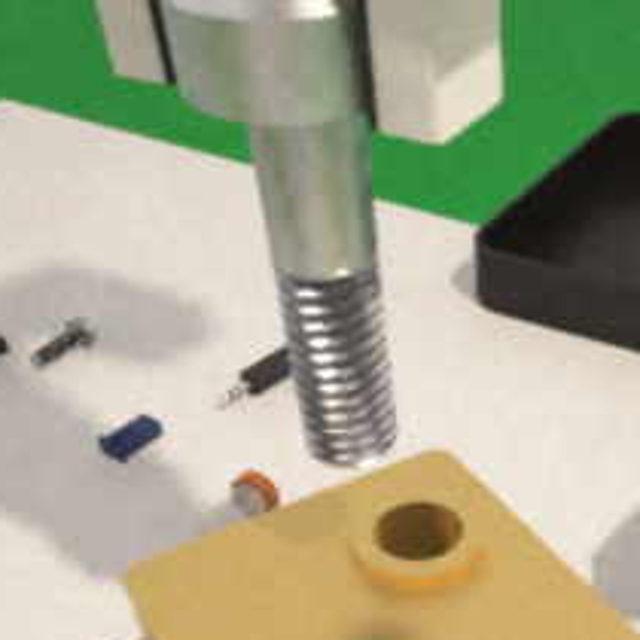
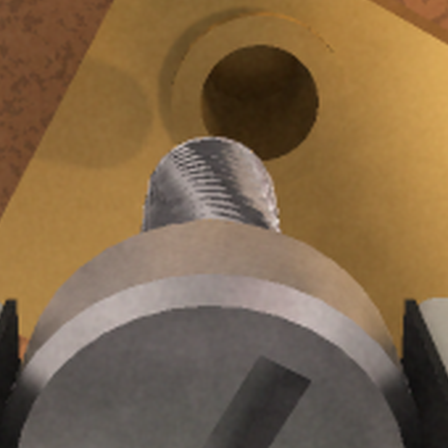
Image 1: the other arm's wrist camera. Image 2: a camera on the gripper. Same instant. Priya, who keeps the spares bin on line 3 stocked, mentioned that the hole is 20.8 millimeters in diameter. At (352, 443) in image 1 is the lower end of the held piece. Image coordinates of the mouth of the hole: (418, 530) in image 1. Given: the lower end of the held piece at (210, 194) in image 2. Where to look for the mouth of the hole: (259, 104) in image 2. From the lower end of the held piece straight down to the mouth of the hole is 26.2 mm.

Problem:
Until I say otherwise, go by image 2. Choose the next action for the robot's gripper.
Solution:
Shift the held piece 9 mm right and 9 mm up in the image. Then push it straight in.
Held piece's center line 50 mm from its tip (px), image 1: (317, 199)
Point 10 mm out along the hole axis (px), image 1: (414, 495)
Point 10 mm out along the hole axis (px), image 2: (261, 117)
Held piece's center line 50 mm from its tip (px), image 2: (210, 323)
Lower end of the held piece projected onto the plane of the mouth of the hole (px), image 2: (210, 151)
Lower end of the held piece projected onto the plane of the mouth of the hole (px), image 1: (366, 541)

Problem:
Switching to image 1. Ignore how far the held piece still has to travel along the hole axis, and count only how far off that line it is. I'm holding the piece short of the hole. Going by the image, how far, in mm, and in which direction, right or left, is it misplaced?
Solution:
12 mm, left
